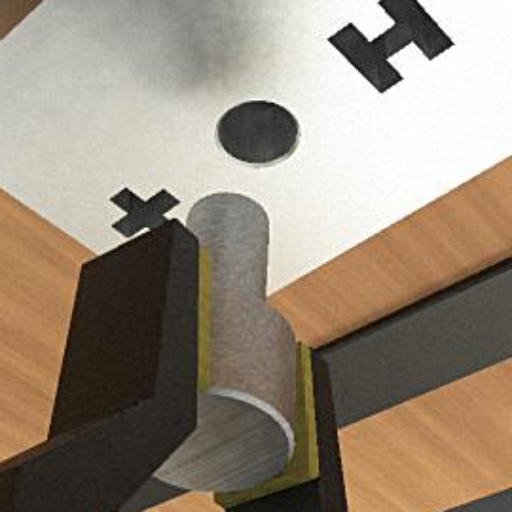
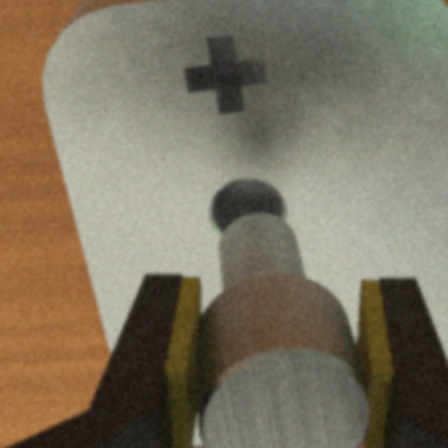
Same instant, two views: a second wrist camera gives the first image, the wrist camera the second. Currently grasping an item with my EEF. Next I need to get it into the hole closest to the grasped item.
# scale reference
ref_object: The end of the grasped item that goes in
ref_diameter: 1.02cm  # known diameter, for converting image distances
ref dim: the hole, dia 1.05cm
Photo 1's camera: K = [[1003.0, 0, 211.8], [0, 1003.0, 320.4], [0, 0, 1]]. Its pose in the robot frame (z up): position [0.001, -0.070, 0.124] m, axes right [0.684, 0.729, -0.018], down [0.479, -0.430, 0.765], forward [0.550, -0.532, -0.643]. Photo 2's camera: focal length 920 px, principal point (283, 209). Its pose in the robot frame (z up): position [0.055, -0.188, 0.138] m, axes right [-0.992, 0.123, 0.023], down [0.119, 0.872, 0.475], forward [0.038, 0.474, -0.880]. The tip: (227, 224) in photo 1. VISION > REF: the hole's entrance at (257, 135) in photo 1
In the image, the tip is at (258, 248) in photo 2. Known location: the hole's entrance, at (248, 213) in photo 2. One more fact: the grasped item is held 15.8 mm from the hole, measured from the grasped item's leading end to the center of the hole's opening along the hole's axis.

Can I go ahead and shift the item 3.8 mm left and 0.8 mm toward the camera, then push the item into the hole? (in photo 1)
No. That move goes the wrong way. Swing the item's tail end 3° right and 4° away from the camera, pivoting on its tip. Shift the item 3.8 mm right and 0.8 mm toward the camera. Then guide it straight in.
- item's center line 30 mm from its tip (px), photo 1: (210, 418)
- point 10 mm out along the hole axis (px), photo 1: (258, 187)
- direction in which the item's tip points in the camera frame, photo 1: [0.07, -0.72, 0.69]
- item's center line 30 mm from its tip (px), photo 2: (283, 400)
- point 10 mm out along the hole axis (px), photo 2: (247, 248)
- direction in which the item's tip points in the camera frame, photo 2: [-0.11, -0.47, 0.88]
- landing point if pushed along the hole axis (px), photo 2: (258, 191)
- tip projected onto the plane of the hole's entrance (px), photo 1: (228, 140)

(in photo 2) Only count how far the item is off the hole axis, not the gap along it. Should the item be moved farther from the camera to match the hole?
Yes

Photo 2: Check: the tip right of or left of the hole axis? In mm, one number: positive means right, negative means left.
1.4

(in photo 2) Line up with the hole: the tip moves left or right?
left

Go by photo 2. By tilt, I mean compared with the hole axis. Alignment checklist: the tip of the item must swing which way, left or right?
right

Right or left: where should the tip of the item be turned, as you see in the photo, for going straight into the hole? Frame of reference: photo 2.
right

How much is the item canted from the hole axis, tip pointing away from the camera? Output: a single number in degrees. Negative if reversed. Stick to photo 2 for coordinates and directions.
0

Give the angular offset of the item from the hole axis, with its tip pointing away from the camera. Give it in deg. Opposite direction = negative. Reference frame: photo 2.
0
